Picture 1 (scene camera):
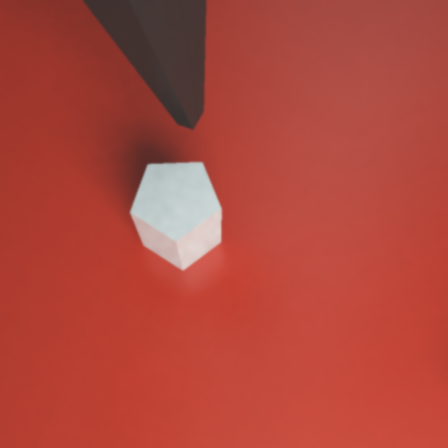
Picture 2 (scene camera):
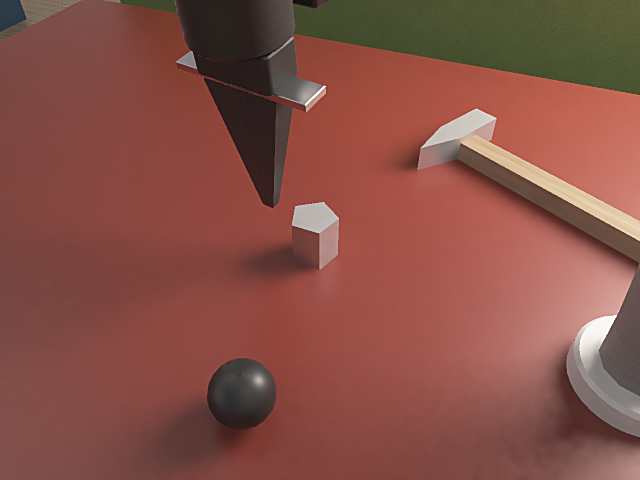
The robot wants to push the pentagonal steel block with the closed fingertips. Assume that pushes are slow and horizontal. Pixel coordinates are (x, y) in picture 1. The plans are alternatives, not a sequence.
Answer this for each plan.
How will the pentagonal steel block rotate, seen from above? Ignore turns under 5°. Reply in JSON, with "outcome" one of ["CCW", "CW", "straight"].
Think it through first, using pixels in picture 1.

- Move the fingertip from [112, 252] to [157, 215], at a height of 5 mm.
Center of mass: [179, 215]
Looking along the push, its line passes 14 mm left of the center of mass.
Pushing on the left turns it clockwise.
Answer: {"outcome": "CW"}

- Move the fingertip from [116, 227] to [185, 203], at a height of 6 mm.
Center of mass: [179, 215]
Looking along the push, its line passes 12 mm left of the center of mass.
Pushing on the left turns it clockwise.
Answer: {"outcome": "CW"}
